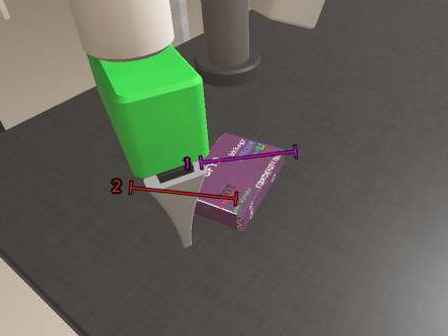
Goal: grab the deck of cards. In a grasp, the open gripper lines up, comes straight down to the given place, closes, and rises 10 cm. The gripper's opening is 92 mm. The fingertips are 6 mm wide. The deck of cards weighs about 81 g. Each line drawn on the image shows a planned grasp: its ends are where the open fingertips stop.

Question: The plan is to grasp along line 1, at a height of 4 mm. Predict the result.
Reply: It slips out as the fingers close.
